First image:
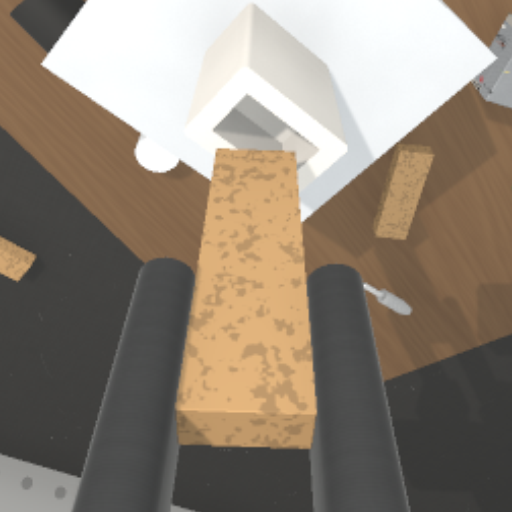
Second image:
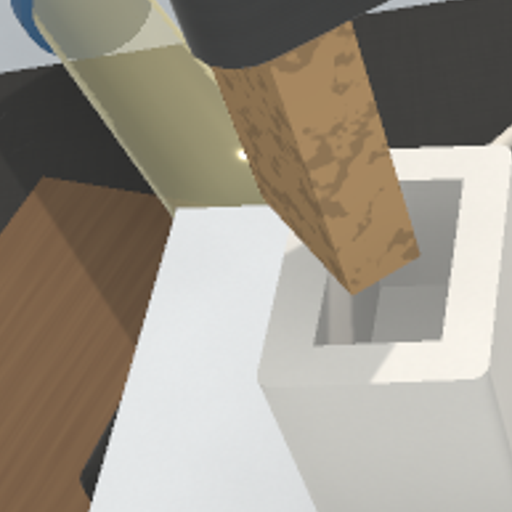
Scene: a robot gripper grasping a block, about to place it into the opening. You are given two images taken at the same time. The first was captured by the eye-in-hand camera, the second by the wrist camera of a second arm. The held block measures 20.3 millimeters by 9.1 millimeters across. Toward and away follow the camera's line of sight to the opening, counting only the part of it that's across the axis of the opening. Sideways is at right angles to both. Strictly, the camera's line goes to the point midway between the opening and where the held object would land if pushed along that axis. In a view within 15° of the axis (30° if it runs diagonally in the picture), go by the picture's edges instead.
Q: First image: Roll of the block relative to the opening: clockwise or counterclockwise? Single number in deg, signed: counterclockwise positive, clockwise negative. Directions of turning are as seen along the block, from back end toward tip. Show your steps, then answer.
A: Across its tip, its midline runs from (216,162) to (294,165)
Matched to the opening, that would run from (225,142) to (284,184)
So it's rolled about 39° counterclockwise
So: 39
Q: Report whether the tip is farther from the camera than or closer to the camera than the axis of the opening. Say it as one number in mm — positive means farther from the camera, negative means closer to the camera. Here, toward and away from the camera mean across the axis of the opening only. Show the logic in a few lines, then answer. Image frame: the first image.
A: The first image: tip at (255,163), opening at (266,140)
The second image: tip at (340,227), opening at (391,258)
Let g be the gap along the axis, d the offset away from the first image's camera, and s the offset to the right in the first image
s ≈ -2.8 mm
In the first image it looks 6.2 mm out along the axis: 0.54 g + 0.84 d + 0.02 s = 6.2
In the second image it looks 5.1 mm out along the axis: 0.69 g - 0.25 d - 0.68 s = 5.1
Solving: g = 5.9 mm, d = 3.6 mm
So: 3.6
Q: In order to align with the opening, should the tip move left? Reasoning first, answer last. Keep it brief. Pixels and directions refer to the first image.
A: Tip at (255,163), opening at (266,140)
Gap along the axis ≈ 5.9 mm
Pushed straight in, it lands at (255,151)
Its miss has a component of 10.5 px left
Scale that way ≈ 3.71 px/mm
Offset = 10.5 / 3.71 = 2.8 mm
So: no
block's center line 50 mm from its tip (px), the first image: (249,327)
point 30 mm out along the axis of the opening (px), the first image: (266,214)
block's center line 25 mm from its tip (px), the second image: (284,65)
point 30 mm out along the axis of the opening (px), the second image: (331,69)
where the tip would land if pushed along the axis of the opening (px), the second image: (352,261)
